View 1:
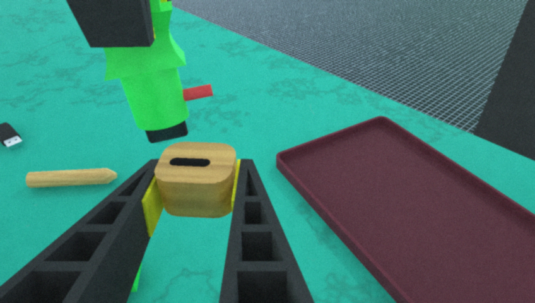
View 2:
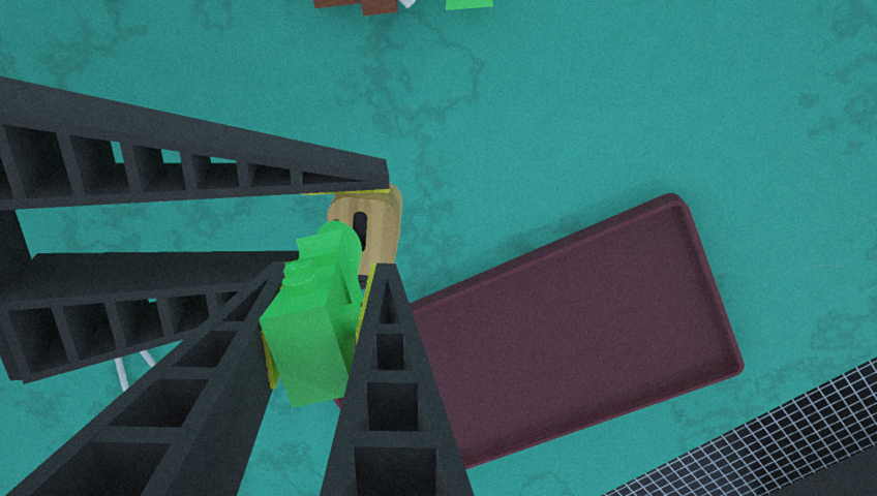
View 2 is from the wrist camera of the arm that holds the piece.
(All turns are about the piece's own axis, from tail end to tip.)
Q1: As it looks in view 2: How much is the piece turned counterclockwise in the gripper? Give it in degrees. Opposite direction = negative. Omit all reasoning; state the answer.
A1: 13
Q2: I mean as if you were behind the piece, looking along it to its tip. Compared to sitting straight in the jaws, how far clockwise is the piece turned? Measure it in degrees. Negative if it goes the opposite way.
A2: -13
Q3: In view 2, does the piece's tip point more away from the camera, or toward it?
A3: away
